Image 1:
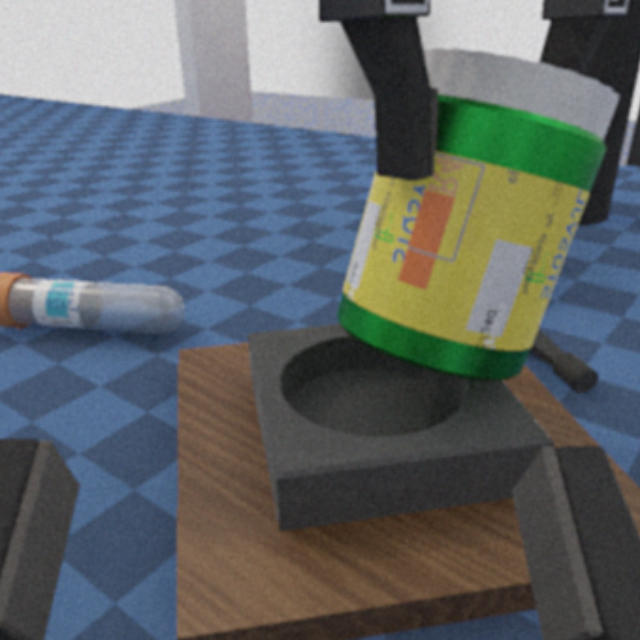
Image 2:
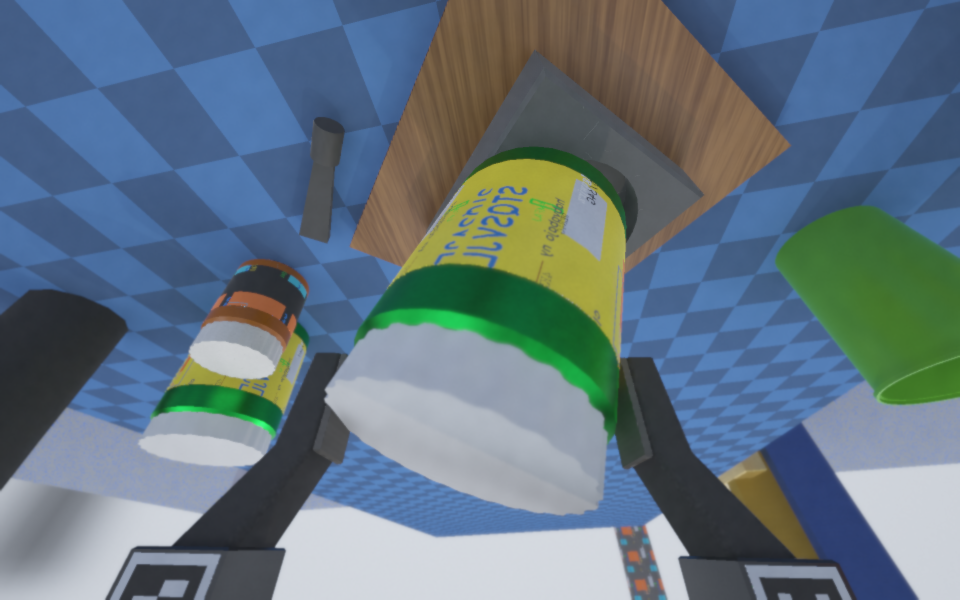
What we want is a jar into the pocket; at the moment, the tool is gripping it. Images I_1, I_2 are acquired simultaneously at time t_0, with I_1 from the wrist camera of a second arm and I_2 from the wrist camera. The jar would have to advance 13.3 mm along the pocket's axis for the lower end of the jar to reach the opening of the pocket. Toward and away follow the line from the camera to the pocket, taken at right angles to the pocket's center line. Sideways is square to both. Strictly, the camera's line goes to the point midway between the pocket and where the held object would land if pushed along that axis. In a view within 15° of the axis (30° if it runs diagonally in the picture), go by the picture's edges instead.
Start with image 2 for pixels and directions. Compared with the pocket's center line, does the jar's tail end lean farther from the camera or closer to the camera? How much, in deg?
closer, 9°
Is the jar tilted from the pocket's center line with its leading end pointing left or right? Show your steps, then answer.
Leading end at [535, 229]
50 mm back along its center line: [500, 326]
If it were straight, that would be at [559, 336]
The difference has a component of 53.3 px left
At about 3.44 px/mm, that's 53.3 / 3.44 = 15.5 mm
Its tail end leans asin(15.5 / 50) = 18° that way, so its leading end points right
=> right
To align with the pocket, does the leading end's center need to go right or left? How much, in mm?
right, 9.3 mm
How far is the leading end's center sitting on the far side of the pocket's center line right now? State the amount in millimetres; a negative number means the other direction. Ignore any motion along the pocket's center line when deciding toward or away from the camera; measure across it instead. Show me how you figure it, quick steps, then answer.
Image 2: leading end at [535, 229], pocket at [559, 231]
Image 1: leading end at [425, 344], pocket at [371, 379]
Let g be the gap along the axis, d the offset away from image 2's camera, and s the offset to the right in image 2
s ≈ -9.3 mm
In image 2 it looks -3.7 mm out along the axis: 0.64 g + 0.76 d + 0.04 s = -3.7
In image 1 it looks 18.0 mm across the axis (right is positive): -0.93 d - 0.37 s = 18.0
Solving: g = 13.4 mm, d = -15.7 mm
=> -15.7
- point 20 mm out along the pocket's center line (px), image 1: [373, 329]
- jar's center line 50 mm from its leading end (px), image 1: [472, 200]
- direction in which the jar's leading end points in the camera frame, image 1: [-0.24, 0.93, 0.29]
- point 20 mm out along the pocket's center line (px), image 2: [569, 262]
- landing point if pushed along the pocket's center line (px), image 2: [530, 209]
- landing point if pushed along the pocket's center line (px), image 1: [422, 376]
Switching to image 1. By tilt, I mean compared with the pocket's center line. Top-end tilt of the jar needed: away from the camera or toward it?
The top end needs tilting 15° toward the camera.
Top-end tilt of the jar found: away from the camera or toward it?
The top end is tilted 15° away from the camera.
